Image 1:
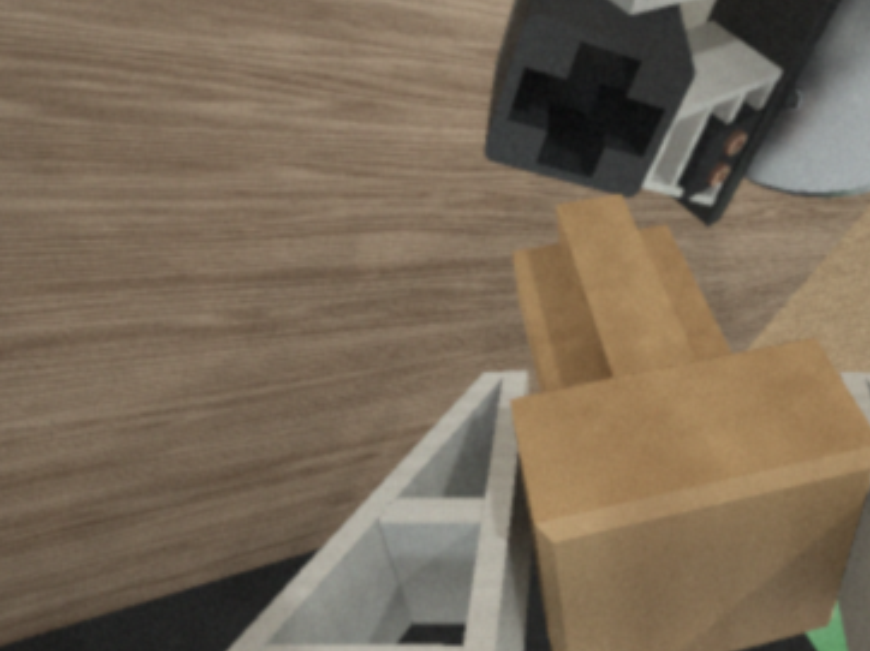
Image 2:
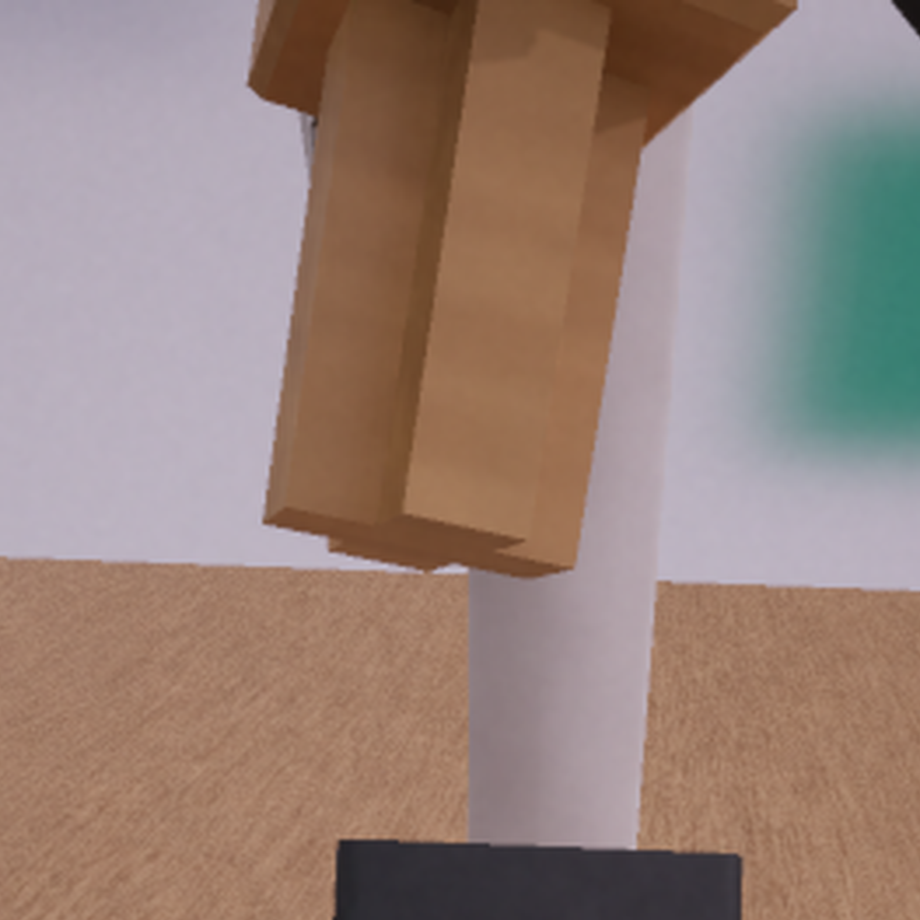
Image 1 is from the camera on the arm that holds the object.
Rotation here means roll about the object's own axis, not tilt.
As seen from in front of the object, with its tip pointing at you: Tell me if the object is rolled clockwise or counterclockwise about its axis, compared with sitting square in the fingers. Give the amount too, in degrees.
Clockwise, 1°
